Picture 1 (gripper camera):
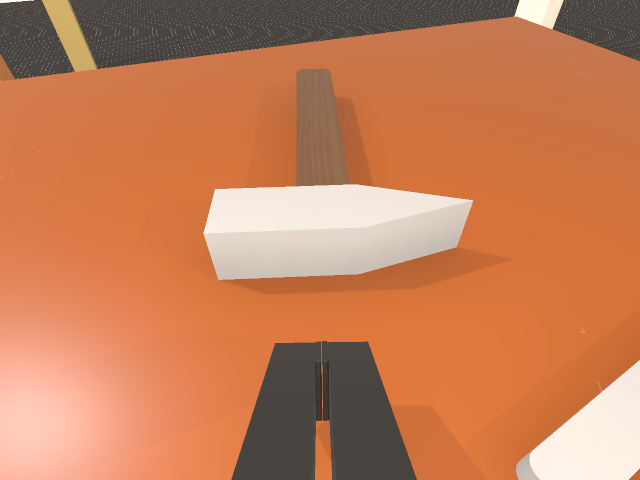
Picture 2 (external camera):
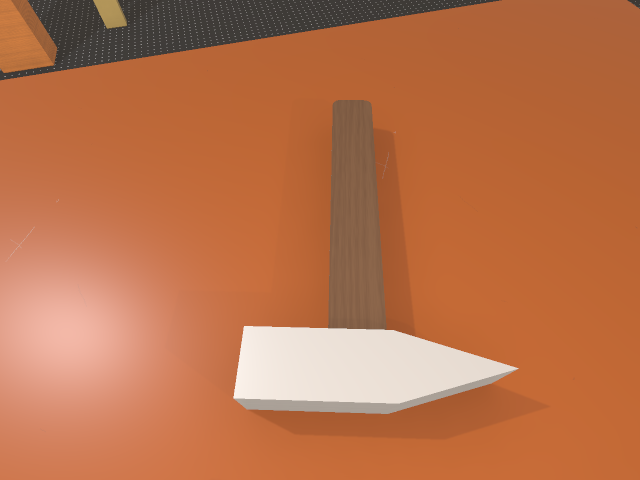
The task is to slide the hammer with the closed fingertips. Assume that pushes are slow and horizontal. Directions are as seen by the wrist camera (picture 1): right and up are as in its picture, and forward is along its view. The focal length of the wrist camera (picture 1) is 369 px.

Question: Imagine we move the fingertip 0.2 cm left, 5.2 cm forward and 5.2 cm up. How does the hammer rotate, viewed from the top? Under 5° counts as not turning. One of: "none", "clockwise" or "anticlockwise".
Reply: none
